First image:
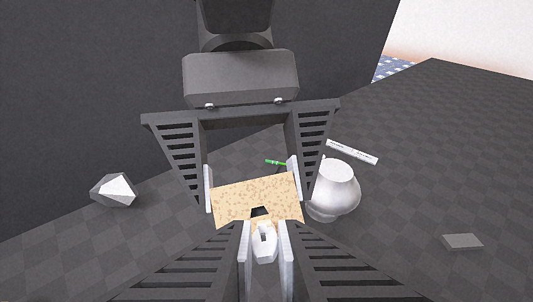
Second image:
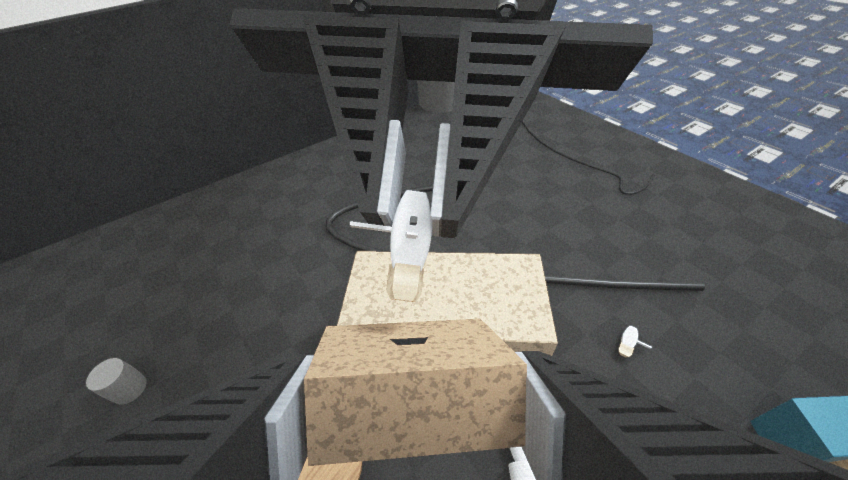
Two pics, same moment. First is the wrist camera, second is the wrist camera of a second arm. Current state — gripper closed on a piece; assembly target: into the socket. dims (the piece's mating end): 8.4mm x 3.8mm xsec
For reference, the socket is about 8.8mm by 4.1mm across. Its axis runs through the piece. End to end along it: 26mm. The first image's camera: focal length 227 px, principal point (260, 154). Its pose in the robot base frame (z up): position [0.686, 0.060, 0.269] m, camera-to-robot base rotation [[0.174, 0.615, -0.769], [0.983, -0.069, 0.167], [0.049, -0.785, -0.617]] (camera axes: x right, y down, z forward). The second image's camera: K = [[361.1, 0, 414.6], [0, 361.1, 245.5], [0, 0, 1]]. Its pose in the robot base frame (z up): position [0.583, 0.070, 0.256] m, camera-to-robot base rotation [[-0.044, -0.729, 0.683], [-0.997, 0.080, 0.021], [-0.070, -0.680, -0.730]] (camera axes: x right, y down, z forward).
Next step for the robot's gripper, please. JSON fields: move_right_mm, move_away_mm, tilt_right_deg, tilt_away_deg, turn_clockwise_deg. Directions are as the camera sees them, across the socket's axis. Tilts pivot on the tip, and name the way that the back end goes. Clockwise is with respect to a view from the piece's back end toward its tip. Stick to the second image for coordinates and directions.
{"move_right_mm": 1.3, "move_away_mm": -4.3, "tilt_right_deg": -8, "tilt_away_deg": -17, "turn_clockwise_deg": -2}
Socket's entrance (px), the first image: (258, 211)
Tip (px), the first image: (264, 222)
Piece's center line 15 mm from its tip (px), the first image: (264, 241)
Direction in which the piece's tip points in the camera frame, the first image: [0.01, -0.14, 0.99]
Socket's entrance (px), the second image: (410, 341)
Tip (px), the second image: (403, 300)
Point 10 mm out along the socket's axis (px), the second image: (409, 296)
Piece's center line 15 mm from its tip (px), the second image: (410, 236)
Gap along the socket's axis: 8.1 mm
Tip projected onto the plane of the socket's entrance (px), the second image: (404, 334)
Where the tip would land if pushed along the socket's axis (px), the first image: (262, 220)
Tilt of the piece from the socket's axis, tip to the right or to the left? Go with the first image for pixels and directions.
Right
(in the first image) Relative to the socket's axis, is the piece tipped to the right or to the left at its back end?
Left
